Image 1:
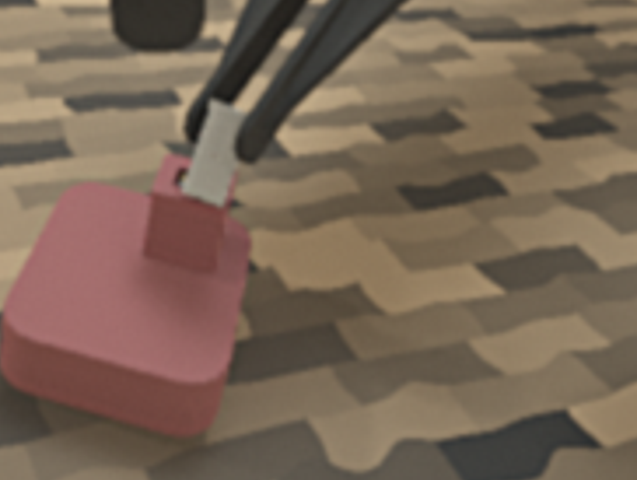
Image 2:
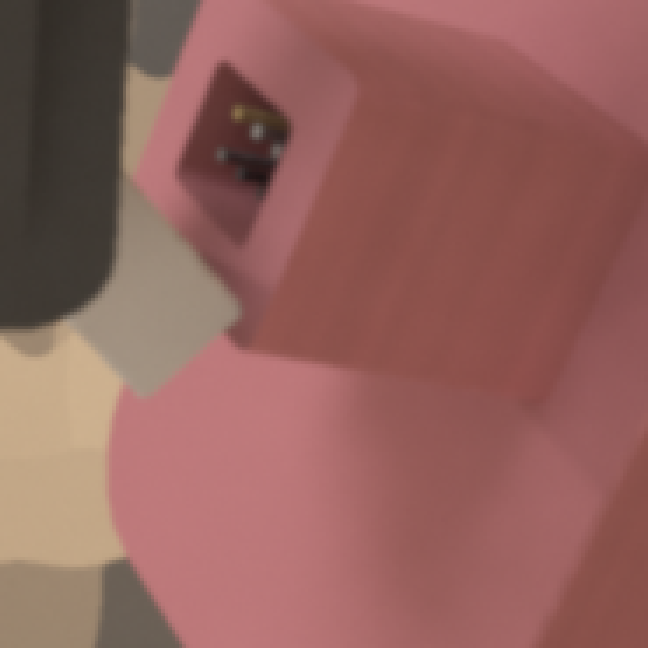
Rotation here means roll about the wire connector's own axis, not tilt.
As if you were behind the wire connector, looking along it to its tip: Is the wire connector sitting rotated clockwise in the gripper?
no

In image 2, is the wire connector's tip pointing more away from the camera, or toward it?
away

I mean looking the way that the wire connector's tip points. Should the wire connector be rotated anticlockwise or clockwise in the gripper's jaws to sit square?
clockwise

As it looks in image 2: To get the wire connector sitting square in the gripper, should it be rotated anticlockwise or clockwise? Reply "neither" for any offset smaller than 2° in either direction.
clockwise
